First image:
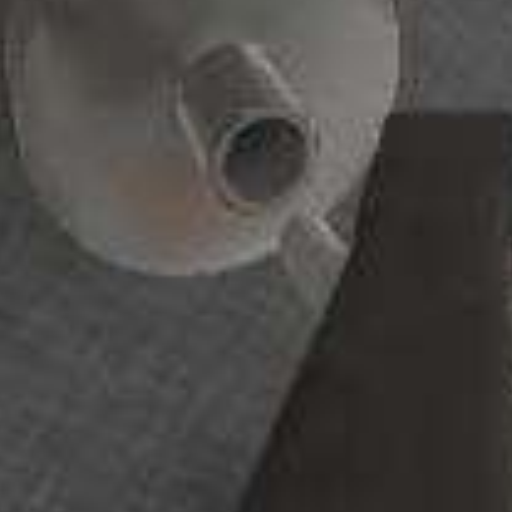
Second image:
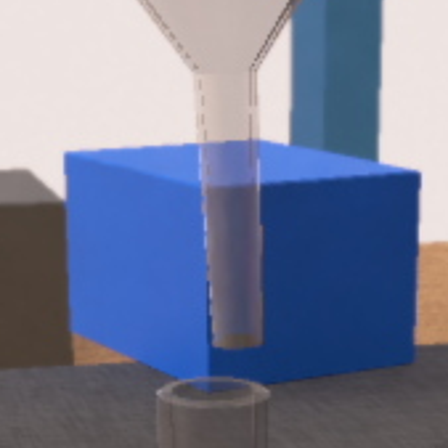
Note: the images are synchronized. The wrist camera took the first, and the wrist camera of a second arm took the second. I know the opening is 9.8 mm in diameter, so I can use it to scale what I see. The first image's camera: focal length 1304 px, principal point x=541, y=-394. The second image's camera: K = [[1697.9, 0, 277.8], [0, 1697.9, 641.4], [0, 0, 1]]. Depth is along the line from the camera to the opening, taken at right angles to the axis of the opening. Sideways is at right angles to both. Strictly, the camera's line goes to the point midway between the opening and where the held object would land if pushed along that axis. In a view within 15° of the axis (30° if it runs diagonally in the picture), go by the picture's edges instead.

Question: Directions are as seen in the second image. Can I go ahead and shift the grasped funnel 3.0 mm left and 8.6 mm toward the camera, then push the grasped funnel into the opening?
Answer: Not yet. Swing the grasped funnel's back end 3 deg right and 2 deg toward the camera, pivoting on its tip. Then make that move, and push it straight in.
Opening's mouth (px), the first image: x=266, y=159
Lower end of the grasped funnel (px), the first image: x=302, y=239
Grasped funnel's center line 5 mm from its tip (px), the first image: x=316, y=259
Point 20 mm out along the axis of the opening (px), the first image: x=311, y=235
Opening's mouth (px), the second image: x=213, y=390
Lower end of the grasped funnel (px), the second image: x=238, y=343
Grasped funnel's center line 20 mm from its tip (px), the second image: x=229, y=171
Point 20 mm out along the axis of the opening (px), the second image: x=211, y=214
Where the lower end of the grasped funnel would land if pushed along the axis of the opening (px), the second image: x=238, y=372
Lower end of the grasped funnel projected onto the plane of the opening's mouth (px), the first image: x=294, y=226
